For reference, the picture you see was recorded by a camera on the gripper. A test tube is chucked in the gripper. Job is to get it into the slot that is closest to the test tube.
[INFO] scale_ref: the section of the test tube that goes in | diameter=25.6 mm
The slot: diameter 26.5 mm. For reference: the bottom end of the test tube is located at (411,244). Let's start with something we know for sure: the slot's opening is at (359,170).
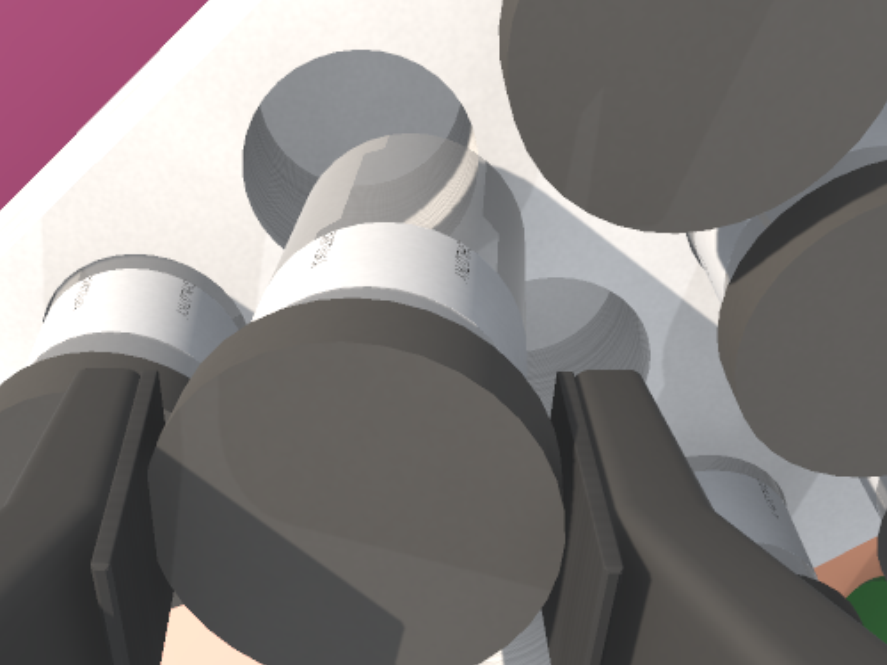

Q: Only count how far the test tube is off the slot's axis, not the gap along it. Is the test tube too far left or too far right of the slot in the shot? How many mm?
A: Right, 5.5 mm

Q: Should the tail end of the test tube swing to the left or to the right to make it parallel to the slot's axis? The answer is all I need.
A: Right

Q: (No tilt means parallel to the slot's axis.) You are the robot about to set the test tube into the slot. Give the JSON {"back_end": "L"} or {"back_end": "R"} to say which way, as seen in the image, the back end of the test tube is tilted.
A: {"back_end": "L"}

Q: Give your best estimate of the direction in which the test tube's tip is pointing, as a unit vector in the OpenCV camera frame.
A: [0.14, -0.56, 0.82]

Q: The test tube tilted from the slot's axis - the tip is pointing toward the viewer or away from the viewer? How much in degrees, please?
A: Away, 6 degrees

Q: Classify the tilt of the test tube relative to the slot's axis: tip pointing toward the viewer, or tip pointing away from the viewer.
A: Away

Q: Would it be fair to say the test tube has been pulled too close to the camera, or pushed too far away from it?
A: pushed

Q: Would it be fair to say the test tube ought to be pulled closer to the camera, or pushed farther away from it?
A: pulled

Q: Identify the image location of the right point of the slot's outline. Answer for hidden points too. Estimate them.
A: (478,163)

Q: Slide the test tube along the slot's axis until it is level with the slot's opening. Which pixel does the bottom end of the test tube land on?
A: (410,230)

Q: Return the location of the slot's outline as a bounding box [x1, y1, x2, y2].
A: [243, 50, 478, 275]

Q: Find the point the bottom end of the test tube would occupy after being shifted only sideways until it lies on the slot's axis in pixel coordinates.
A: (359,183)

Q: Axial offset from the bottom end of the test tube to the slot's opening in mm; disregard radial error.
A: 3.5 mm
